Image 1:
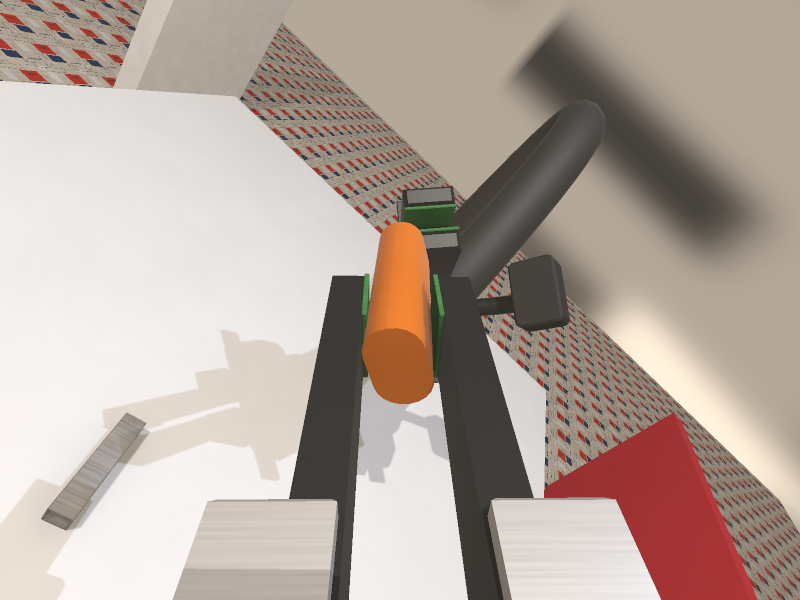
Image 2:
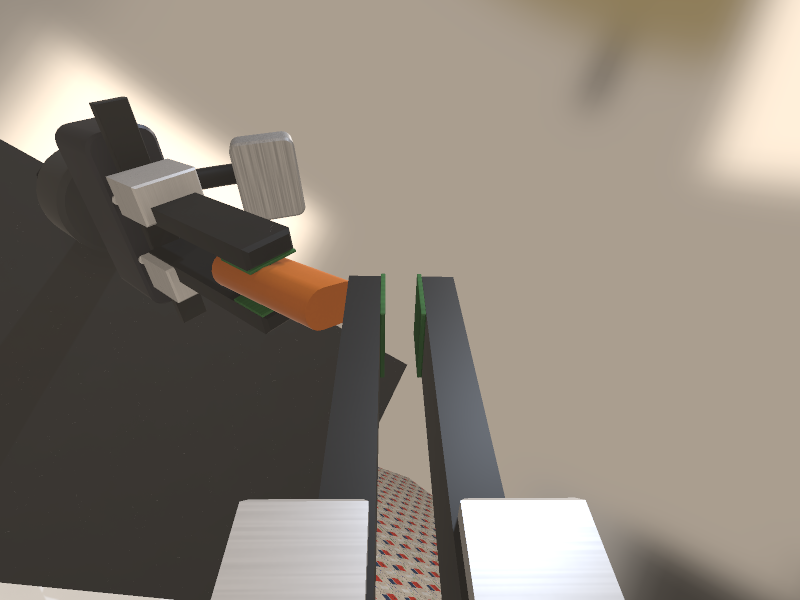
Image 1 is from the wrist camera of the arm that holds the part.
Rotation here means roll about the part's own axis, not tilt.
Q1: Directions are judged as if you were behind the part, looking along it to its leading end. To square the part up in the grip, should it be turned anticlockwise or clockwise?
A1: Clockwise

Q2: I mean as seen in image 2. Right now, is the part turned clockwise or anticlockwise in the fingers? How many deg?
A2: 15° clockwise

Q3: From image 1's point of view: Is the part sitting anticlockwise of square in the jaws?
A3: Yes

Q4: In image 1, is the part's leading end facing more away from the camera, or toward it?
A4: Away
